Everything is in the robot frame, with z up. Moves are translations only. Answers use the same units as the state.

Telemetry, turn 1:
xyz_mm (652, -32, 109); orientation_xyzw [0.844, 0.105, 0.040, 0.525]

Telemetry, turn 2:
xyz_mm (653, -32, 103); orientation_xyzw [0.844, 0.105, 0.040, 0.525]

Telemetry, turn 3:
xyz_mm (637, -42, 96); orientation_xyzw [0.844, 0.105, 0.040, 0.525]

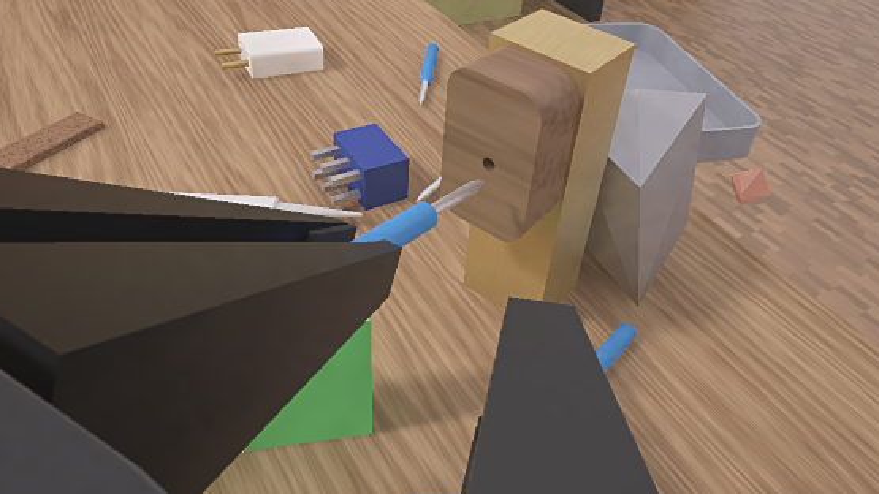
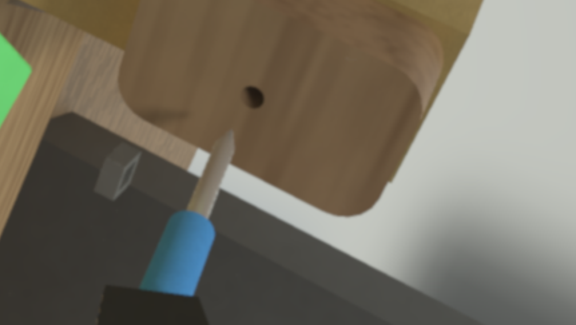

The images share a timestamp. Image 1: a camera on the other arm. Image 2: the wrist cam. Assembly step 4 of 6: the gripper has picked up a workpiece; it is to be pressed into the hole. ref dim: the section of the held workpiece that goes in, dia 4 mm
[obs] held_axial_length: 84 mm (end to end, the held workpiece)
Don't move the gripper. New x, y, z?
(637, -42, 96)
